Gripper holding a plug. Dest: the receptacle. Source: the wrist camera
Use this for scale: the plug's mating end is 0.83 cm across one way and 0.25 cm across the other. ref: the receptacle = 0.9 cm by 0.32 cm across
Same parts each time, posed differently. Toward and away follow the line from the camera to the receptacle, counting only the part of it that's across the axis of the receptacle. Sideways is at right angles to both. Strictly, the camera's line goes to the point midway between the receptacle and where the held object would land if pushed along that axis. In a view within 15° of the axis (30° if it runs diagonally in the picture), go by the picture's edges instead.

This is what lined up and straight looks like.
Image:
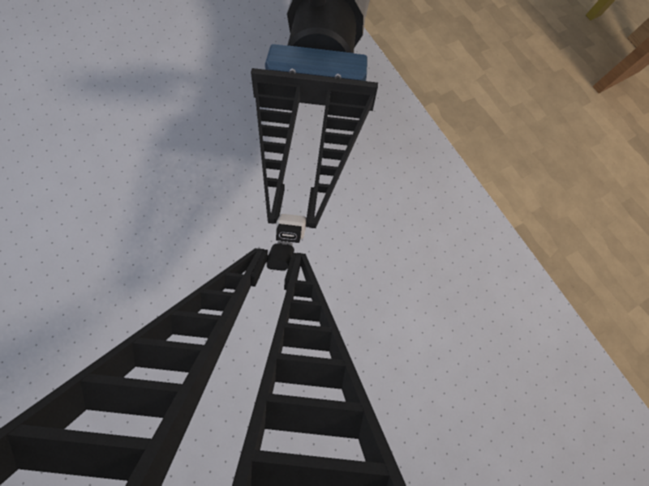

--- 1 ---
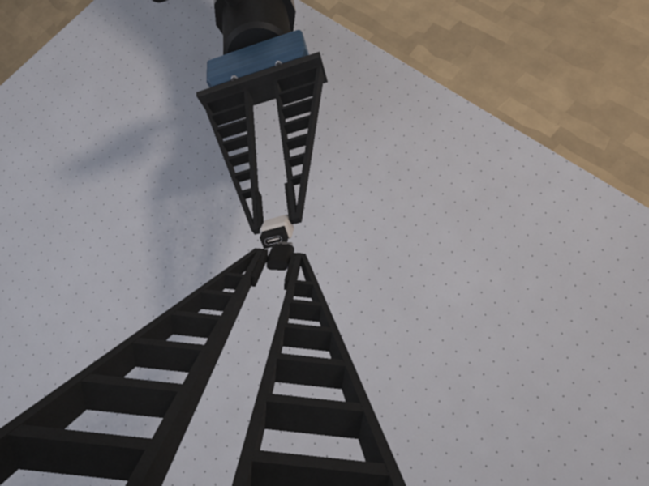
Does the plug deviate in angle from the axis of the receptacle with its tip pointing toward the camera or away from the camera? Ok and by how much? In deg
Away, 2 degrees
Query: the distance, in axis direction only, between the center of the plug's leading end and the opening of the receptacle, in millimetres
4.6 mm

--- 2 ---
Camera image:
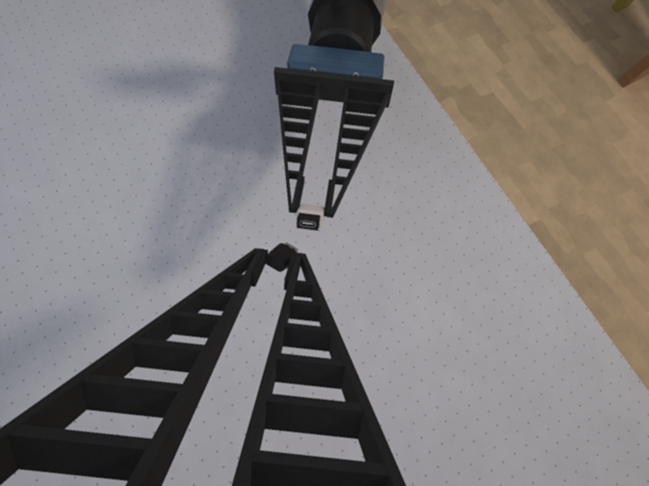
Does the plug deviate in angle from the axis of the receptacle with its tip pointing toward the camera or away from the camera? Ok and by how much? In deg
Away, 3 degrees
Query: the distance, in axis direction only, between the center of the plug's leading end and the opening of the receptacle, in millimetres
32.0 mm

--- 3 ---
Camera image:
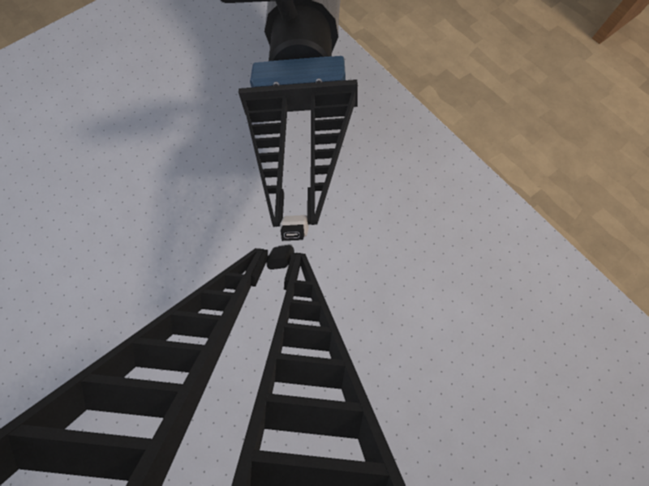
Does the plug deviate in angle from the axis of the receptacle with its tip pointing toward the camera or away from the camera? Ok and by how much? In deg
Away, 5 degrees
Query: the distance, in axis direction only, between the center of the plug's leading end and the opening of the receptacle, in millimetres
28.3 mm

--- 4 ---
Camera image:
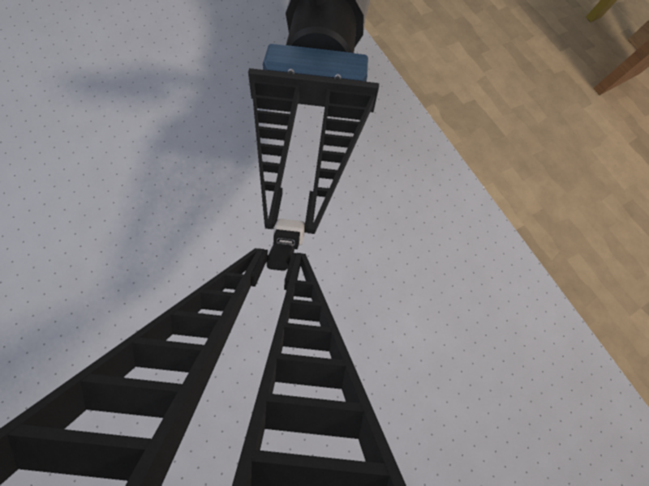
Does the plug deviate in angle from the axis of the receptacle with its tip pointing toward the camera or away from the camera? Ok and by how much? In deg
0 degrees
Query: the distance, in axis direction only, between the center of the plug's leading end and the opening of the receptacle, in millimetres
3.0 mm

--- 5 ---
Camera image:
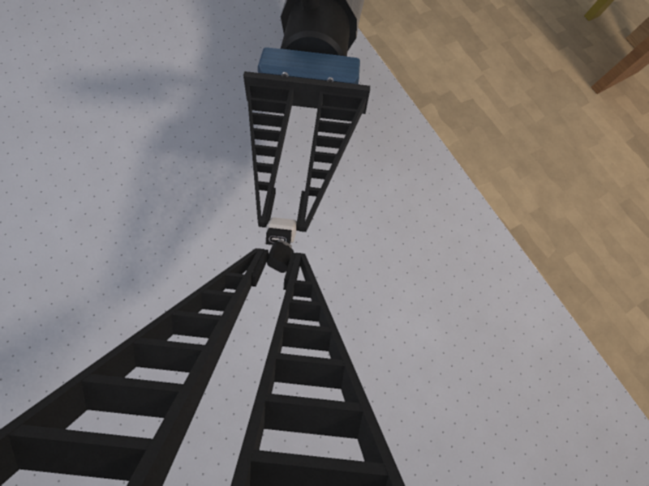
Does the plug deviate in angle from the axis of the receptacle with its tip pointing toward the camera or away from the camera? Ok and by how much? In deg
0 degrees
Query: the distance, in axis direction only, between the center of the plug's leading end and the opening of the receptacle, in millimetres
11.4 mm

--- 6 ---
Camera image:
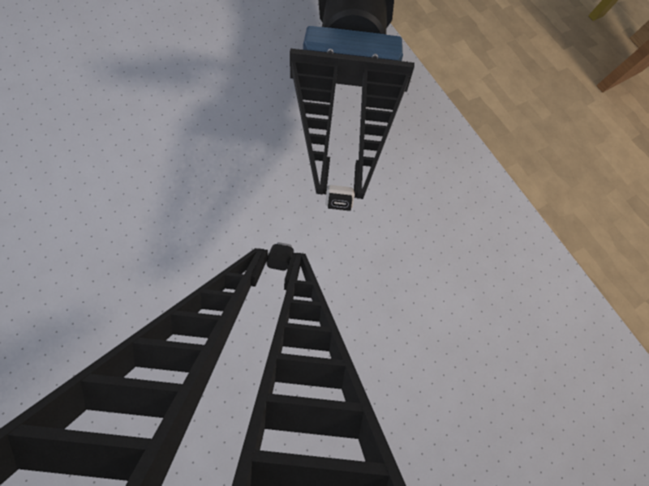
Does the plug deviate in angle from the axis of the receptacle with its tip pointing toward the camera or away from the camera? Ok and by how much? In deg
Away, 2 degrees
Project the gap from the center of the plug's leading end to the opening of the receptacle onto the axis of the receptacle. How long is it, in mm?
Unclear when looking along the axis: about 12 to 33 mm. A look from the side would help.

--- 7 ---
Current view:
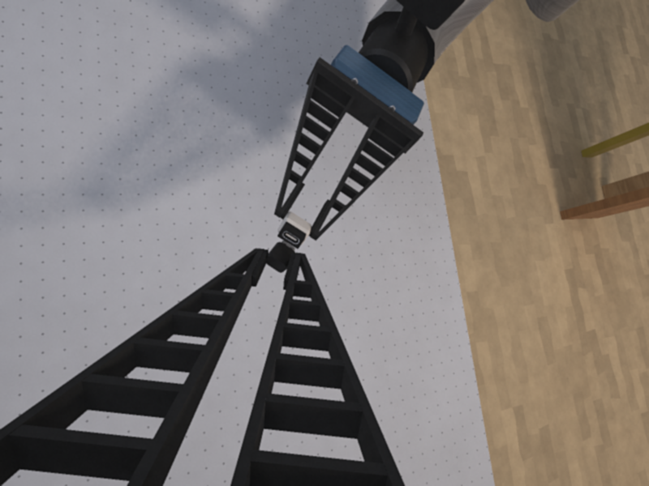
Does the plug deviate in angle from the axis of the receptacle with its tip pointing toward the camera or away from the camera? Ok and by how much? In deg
Away, 1 degree
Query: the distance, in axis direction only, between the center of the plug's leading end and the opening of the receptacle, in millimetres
6.0 mm
